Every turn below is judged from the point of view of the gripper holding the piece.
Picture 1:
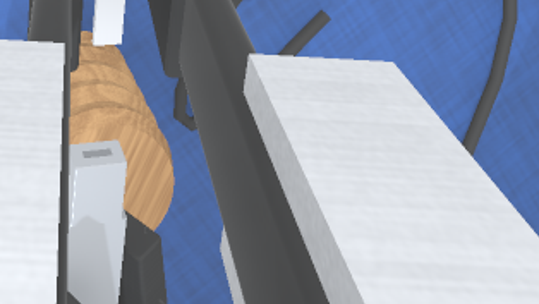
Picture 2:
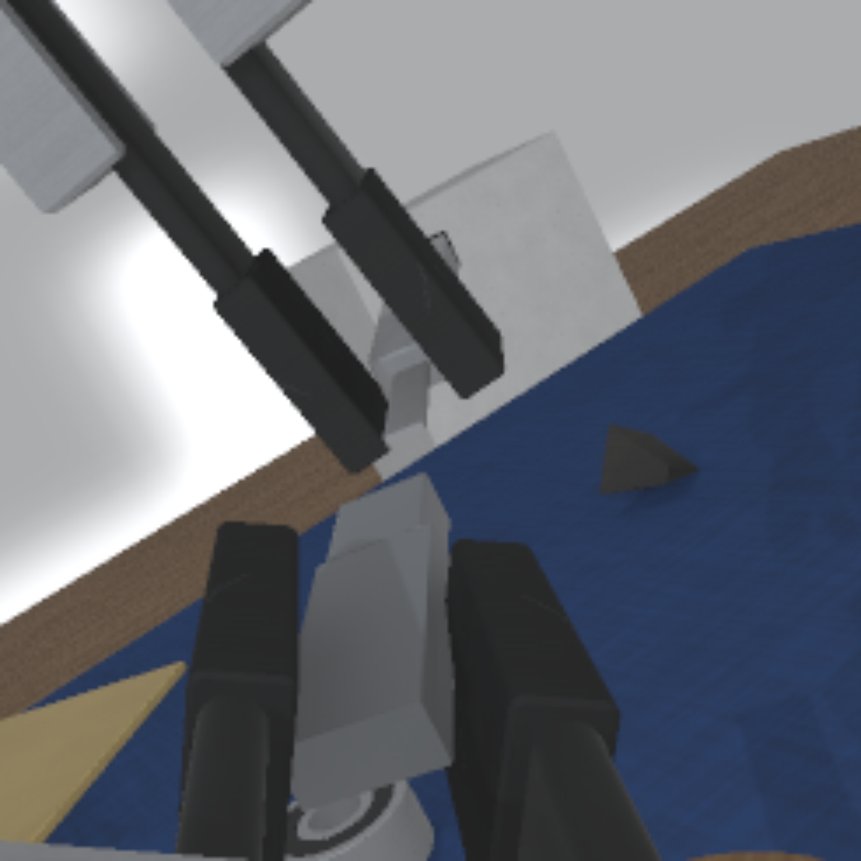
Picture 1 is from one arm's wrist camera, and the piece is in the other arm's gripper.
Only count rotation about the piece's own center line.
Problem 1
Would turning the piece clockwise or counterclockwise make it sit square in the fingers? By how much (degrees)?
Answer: clockwise, 31.0°
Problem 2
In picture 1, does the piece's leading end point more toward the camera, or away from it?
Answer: toward
